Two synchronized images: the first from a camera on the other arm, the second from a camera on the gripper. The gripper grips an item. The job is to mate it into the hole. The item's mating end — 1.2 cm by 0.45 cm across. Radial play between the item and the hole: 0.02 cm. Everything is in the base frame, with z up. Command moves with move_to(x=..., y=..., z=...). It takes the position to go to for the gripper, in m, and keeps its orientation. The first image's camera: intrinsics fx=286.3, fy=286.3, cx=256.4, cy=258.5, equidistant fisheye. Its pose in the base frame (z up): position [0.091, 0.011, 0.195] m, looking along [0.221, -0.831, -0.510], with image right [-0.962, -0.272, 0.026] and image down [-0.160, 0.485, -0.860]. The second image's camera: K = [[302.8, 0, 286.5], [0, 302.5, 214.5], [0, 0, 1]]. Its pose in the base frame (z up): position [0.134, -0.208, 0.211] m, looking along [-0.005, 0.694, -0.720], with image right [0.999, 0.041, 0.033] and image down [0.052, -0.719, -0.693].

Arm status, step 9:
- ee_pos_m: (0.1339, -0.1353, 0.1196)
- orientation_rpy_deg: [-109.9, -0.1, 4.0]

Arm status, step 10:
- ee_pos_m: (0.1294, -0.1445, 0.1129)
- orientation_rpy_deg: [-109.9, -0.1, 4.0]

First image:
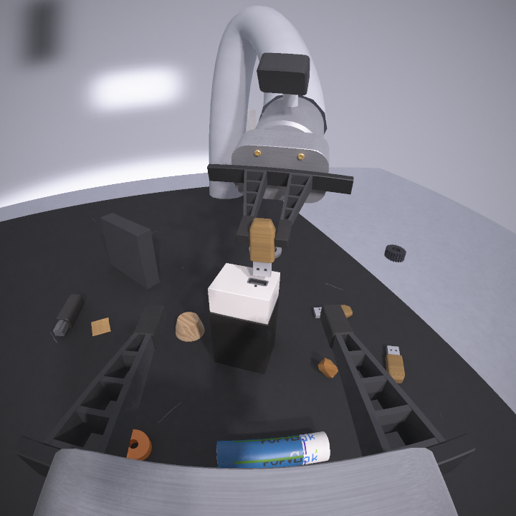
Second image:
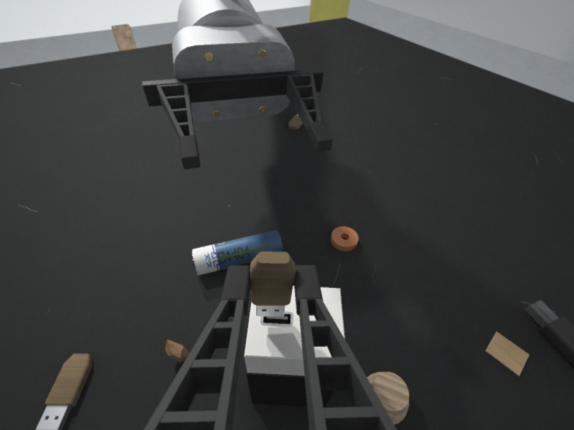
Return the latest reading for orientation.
[-109.9, -0.1, 4.0]
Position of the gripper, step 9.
(0.1339, -0.1353, 0.1196)
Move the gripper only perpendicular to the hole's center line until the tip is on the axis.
move_to(x=0.1325, y=-0.1444, z=0.1129)
